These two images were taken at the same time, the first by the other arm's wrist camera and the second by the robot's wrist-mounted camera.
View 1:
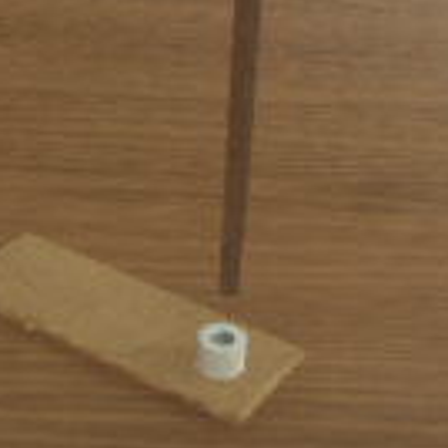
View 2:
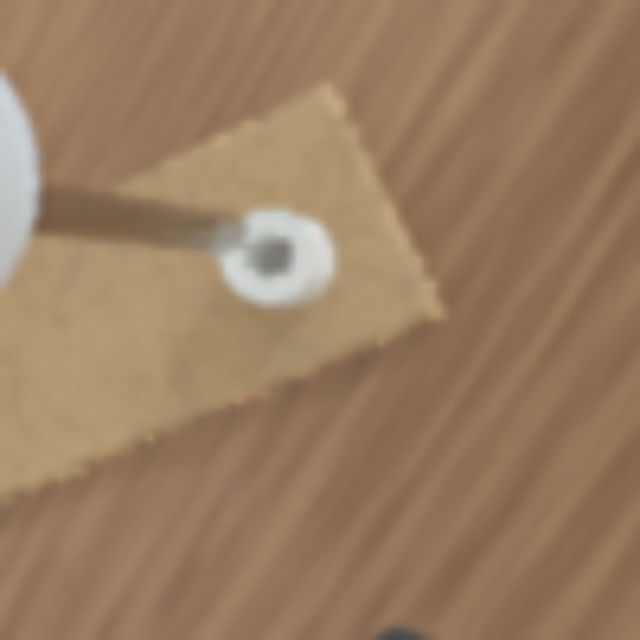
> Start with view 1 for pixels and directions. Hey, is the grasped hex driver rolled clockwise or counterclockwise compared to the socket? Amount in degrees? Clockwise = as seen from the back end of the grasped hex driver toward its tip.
Hard to tell from this view: somewhere between 23° clockwise and 12° counterclockwise. I'd look again from closer, or from another side.

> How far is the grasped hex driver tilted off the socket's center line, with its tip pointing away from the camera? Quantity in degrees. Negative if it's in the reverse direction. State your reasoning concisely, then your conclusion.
If it were straight, the grasped hex driver would be seen about 56° from end-on
It's seen about 53° from end-on
Its back end leans 56 - 53 = 3° toward the camera, so its tip points away from the camera
Final answer: 3

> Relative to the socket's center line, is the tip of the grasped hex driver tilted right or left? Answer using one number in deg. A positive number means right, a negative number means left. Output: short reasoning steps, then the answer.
Tip at (229, 291)
30 mm back along its center line: (240, 124)
If it were straight, that would be at (247, 120)
The difference has a component of 7.2 px left
At about 6.91 px/mm, that's 7.2 / 6.91 = 1.0 mm
Its back end leans asin(1.0 / 30) = 2° that way, so its tip points right
Final answer: 2
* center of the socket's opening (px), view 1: (222, 337)
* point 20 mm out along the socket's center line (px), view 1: (234, 233)
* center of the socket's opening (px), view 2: (269, 255)
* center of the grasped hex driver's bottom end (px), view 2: (229, 234)
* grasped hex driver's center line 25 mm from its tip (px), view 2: (139, 222)
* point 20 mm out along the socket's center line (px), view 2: (200, 234)
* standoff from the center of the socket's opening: 8.2 mm
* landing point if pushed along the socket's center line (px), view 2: (256, 242)
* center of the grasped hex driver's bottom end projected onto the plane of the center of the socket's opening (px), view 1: (224, 332)

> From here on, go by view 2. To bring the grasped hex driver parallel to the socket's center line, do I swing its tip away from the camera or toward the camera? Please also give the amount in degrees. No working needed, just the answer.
toward, 2°
